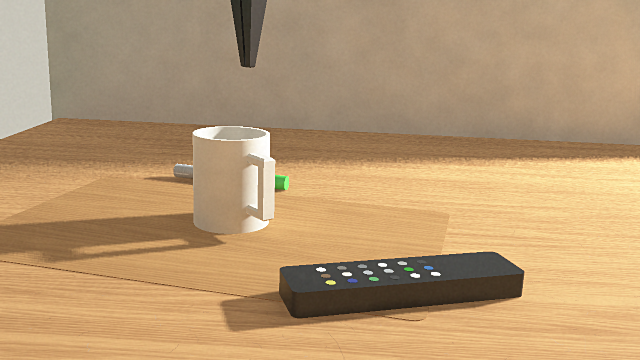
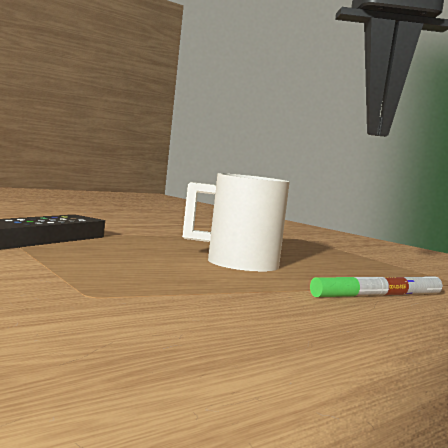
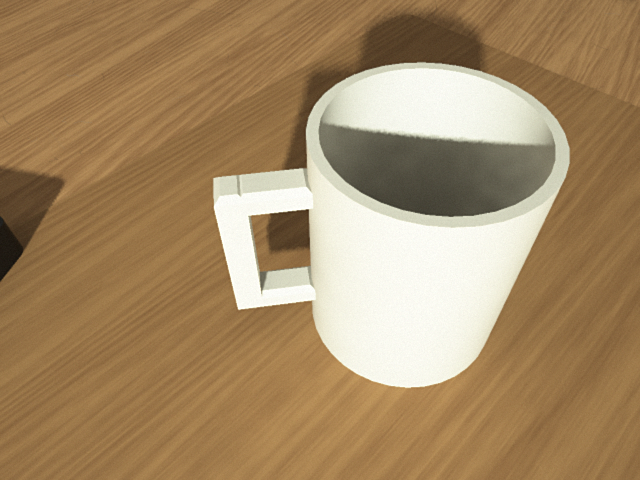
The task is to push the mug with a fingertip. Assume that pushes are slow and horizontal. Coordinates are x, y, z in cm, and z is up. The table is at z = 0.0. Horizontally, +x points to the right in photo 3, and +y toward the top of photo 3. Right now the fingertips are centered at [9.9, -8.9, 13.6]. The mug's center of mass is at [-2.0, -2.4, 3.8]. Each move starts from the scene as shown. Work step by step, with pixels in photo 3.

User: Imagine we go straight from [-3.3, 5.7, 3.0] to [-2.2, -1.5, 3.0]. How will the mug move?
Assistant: Center of mass: [394, 247]
Path: [349, 124] to [385, 242]
The line of the push goes through the center of mass.
That leaves almost no lever to turn it.
Answer: It slides along with almost no turn.

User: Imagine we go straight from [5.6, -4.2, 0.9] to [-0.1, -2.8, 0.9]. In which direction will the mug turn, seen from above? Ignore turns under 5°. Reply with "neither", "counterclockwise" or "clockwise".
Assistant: Center of mass: [394, 247]
Path: [597, 332] to [436, 302]
The line of the push goes through the center of mass.
That leaves almost no lever to turn it.
Answer: neither
